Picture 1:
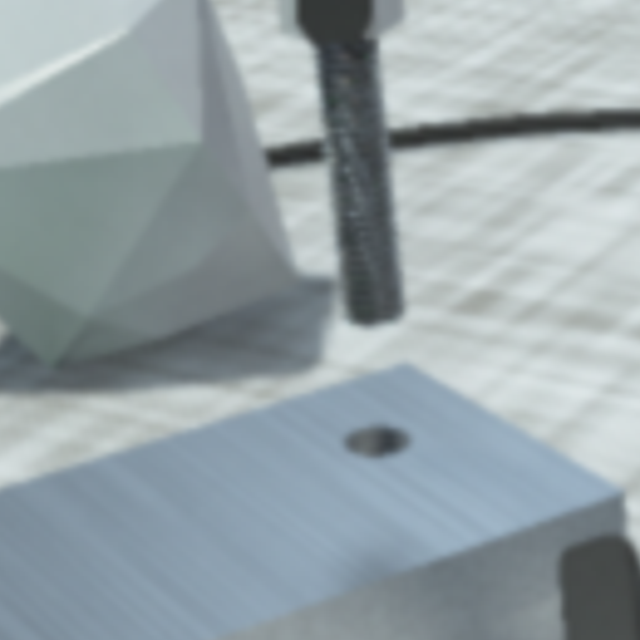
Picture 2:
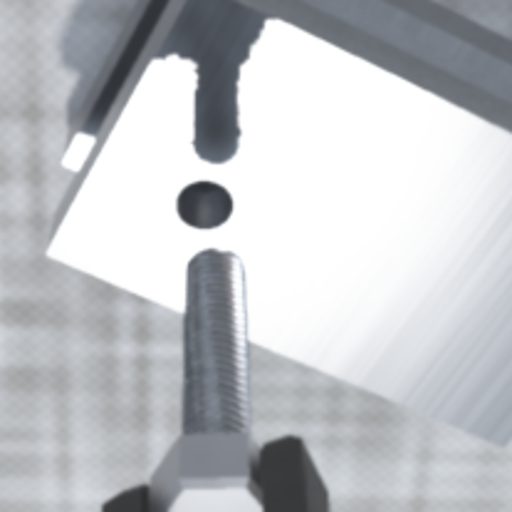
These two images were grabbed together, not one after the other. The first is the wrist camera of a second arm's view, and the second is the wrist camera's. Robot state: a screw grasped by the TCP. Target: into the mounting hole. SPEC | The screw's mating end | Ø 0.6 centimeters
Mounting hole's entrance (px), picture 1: [377, 441]
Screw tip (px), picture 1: [374, 317]
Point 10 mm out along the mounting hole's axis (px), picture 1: [372, 341]
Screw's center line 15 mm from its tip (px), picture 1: [357, 158]
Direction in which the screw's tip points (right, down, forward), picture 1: [0.10, 0.94, 0.32]
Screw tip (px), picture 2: [215, 269]
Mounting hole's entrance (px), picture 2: [204, 205]
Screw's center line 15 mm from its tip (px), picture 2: [216, 375]
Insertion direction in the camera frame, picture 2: [0.01, -0.54, 0.84]
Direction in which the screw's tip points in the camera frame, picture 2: [0.01, -0.59, 0.81]
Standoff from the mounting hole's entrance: 0.013 m
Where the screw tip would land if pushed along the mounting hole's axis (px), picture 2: [215, 197]
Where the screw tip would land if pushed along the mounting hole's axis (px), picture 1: [380, 448]

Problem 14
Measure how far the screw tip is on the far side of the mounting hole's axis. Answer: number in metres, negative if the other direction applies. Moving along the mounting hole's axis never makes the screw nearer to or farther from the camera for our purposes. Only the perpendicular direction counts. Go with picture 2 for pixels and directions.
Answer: -0.001

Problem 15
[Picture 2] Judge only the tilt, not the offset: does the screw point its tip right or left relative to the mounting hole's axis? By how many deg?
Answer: 0°

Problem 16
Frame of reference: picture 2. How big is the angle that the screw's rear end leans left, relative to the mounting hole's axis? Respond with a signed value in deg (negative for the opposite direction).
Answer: 0

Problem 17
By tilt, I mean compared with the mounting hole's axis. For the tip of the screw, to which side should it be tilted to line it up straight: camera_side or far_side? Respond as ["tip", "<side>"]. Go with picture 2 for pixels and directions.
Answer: ["tip", "far_side"]

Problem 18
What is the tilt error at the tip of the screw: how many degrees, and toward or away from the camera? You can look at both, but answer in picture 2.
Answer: 4° toward the camera

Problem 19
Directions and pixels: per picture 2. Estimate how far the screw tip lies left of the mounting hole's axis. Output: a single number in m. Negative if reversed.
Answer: -0.001

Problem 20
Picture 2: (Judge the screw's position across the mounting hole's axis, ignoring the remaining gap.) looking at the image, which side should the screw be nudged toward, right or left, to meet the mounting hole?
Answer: left
